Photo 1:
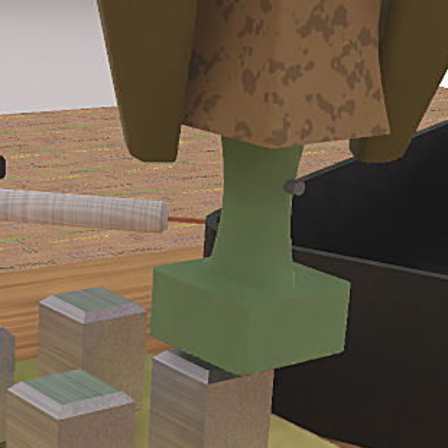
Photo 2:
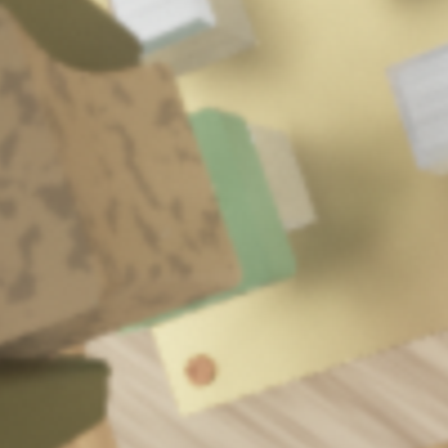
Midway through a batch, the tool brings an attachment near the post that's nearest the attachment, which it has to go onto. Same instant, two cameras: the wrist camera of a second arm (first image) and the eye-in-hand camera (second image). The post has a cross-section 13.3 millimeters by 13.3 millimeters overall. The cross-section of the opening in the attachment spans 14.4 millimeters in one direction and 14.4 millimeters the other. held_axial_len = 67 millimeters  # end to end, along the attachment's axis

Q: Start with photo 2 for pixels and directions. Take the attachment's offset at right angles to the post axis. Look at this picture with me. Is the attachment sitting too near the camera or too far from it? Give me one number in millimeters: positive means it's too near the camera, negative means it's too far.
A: -1.6 mm
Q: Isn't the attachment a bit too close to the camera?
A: No
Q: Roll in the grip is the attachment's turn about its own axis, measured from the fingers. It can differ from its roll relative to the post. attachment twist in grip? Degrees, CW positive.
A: -26°
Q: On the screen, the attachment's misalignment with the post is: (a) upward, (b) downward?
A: (b) downward
